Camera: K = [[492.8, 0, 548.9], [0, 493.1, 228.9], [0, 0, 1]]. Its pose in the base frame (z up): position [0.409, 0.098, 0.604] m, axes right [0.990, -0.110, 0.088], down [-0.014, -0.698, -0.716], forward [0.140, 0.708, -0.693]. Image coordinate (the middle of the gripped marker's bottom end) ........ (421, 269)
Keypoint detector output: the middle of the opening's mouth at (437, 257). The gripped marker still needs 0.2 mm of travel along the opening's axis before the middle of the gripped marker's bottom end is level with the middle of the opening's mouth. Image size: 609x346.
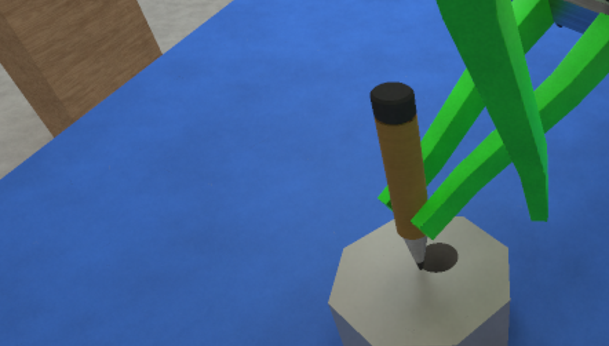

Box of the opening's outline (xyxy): [417, 242, 458, 272]
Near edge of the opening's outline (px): (439, 272)
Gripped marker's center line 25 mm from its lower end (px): (414, 231)
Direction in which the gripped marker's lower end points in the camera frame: [-0.07, 0.71, 0.70]
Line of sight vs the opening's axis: 43 degrees
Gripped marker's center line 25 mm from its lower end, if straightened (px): (415, 231)
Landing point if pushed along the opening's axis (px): (421, 269)
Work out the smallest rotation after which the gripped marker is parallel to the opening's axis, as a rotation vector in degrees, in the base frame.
[0, 1, 0]
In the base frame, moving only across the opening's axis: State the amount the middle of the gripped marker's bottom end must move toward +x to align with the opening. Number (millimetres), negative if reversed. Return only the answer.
7.4
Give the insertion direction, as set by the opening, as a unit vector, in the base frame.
[0.00, 0.00, -1.00]
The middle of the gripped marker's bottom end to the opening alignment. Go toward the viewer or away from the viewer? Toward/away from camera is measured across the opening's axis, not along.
Away
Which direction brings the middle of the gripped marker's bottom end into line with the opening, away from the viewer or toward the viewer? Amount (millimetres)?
6.4 mm away
